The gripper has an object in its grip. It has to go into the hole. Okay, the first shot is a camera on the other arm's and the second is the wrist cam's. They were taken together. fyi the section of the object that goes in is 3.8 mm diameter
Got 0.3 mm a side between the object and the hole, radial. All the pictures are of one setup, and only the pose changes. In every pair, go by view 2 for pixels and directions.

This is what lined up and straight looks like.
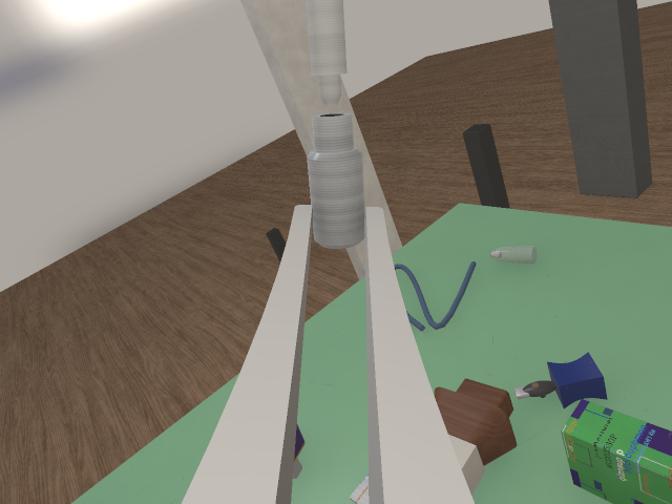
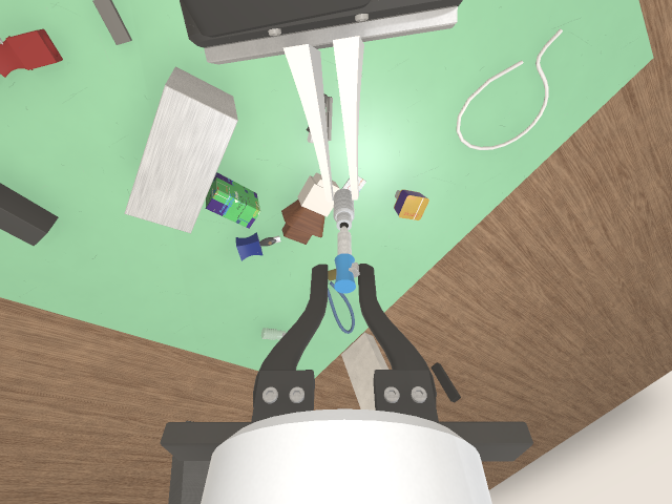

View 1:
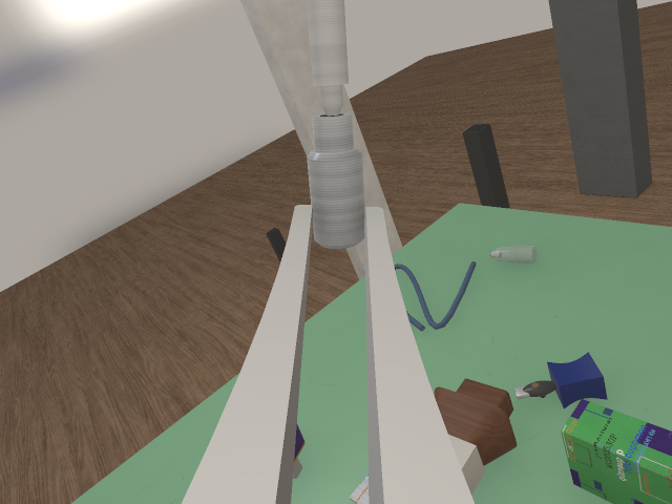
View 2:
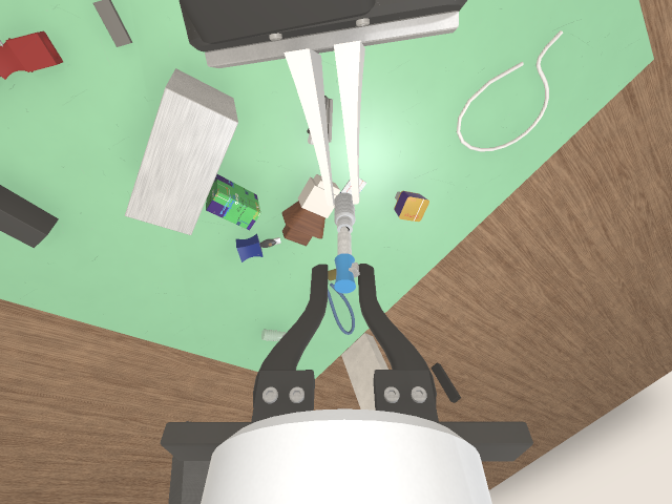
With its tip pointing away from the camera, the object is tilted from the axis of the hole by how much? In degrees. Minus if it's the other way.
0.0
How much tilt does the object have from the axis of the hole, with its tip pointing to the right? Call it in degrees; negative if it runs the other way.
0.0
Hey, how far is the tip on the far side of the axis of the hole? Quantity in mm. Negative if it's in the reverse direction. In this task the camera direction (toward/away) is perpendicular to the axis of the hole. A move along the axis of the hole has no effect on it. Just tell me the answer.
-1
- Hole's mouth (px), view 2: (344, 229)

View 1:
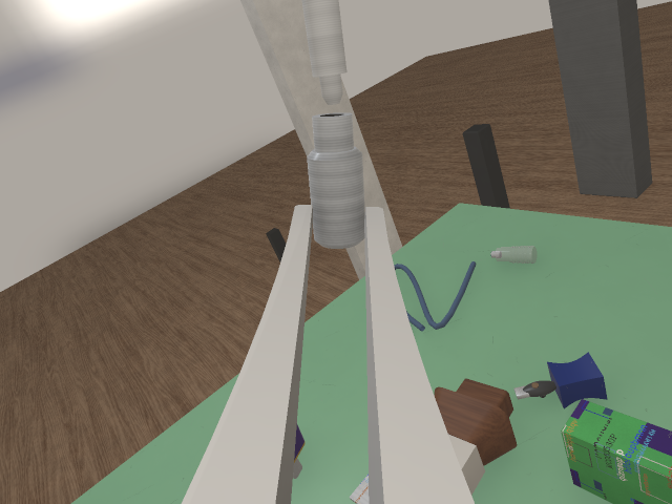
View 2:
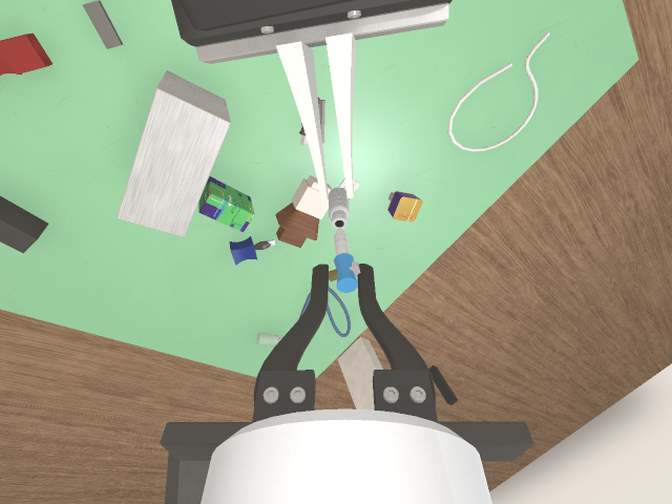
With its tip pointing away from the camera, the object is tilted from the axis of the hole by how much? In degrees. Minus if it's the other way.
2.0
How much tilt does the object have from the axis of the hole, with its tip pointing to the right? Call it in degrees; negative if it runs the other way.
-3.6
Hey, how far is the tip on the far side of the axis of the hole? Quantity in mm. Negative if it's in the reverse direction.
2
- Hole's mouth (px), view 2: (339, 223)

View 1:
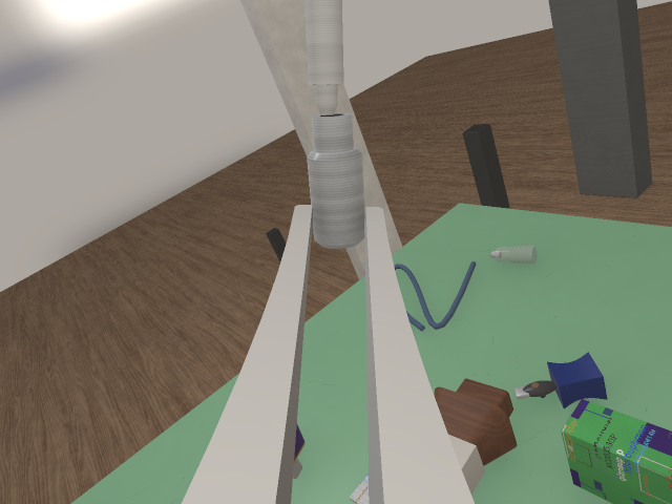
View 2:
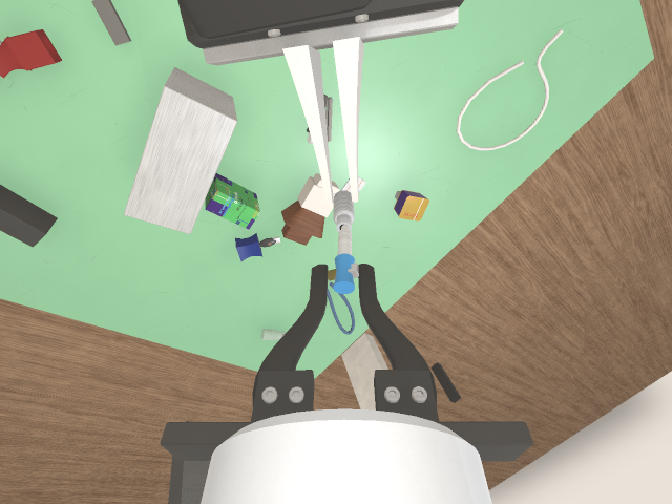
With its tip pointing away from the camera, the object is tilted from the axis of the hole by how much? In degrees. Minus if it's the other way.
-3.3
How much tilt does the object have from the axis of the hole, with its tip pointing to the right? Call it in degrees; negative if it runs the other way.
1.6
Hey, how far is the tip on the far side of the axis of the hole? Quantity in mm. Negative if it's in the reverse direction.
-1
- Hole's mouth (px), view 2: (344, 227)

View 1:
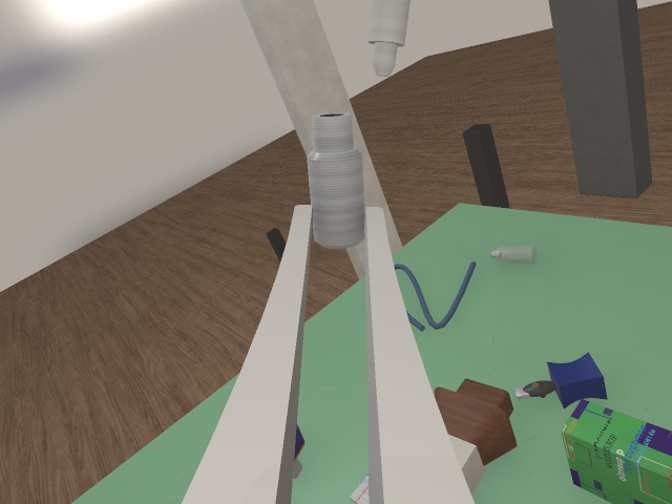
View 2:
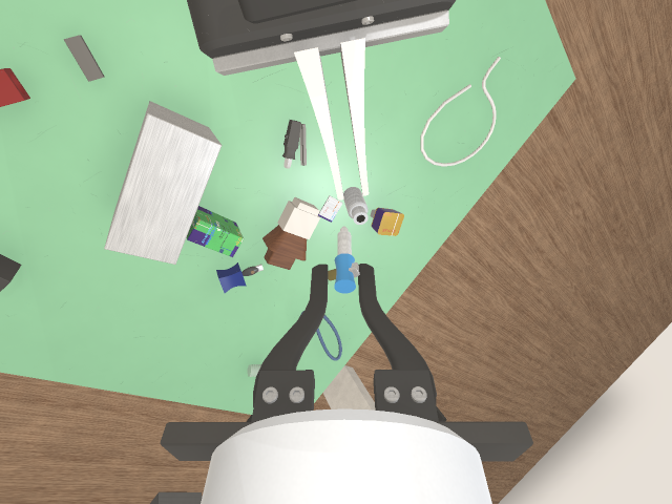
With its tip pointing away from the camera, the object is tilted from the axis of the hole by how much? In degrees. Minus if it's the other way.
-3.5
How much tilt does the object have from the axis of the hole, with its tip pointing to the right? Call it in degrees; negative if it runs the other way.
9.8
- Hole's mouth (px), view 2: (360, 218)

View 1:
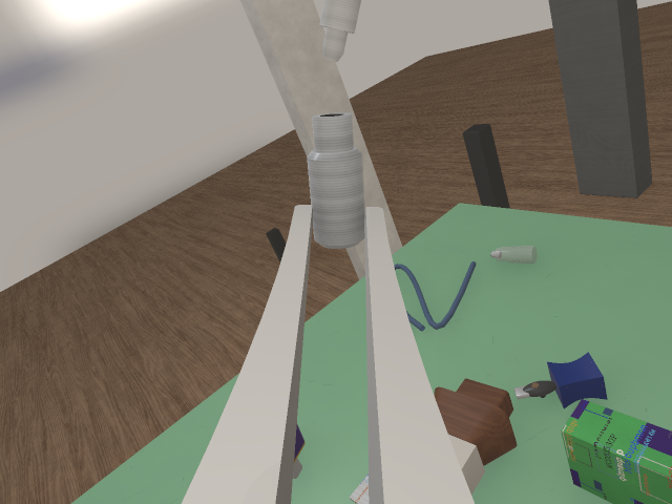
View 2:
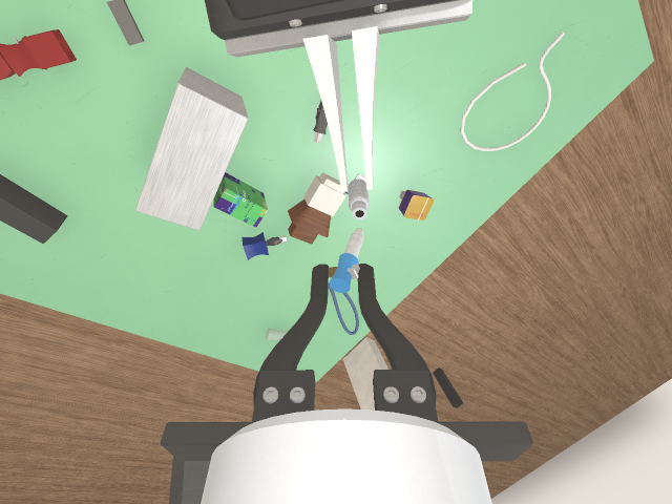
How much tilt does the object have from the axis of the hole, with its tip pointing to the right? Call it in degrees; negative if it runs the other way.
15.7
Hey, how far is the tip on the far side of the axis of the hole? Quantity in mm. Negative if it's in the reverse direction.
2
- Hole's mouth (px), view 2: (359, 213)
